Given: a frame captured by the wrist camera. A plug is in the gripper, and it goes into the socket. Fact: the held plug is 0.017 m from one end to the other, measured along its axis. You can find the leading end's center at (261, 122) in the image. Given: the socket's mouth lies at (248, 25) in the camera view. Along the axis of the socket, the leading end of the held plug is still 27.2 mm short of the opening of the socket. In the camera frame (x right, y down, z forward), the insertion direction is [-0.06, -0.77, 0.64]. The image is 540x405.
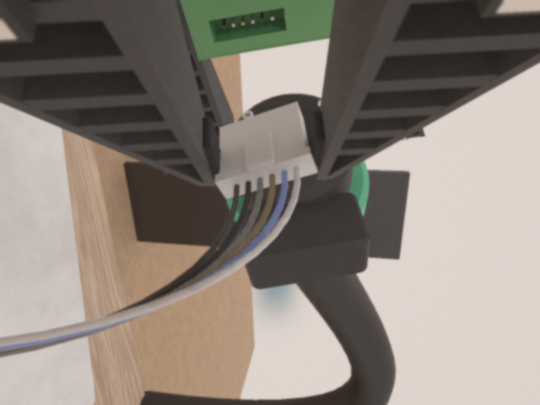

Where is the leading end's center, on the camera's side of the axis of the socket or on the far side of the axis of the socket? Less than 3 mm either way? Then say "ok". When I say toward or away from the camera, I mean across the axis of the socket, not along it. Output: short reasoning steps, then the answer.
Leading end at (261, 122), socket at (248, 25)
Gap along the axis ≈ 27.2 mm
Pushed straight in, it lands at (257, 57)
Its miss has a component of 31.9 px away from the camera
Scale that way ≈ 3.67 px/mm
Offset = 31.9 / 3.67 = 8.7 mm
Answer: Far side
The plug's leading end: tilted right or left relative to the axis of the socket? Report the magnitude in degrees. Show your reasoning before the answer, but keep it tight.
Leading end at (261, 122)
10 mm back along its center line: (264, 152)
If it were straight, that would be at (263, 153)
The difference has a component of 0.5 px right
At about 4.82 px/mm, that's 0.5 / 4.82 = 0.1 mm
Its rear end leans asin(0.1 / 10) = 1° that way, so its leading end points left
Answer: 1 degree left
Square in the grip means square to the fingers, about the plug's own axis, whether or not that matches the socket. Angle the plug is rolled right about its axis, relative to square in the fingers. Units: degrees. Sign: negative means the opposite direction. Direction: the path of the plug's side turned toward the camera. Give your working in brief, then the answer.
Across its leading end, its midline runs from (224, 134) to (300, 109)
Square in the fingers, that would run from (221, 125) to (301, 119)
So it's rolled about 18° left
Answer: -18
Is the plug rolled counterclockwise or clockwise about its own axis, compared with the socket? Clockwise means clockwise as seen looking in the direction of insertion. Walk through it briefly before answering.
Across its leading end, its midline runs from (224, 134) to (300, 109)
Matched to the socket, that would run from (222, 128) to (301, 115)
So it's rolled about 11° counterclockwise
Answer: Counterclockwise
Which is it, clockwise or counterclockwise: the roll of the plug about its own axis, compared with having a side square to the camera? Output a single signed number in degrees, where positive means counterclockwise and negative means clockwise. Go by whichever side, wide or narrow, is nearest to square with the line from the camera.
17
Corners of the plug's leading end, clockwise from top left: (219, 126), (296, 100), (303, 118), (229, 142)
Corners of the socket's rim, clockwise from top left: (208, 20), (283, 7), (286, 30), (214, 42)
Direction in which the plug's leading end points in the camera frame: [-0.07, -0.76, 0.64]
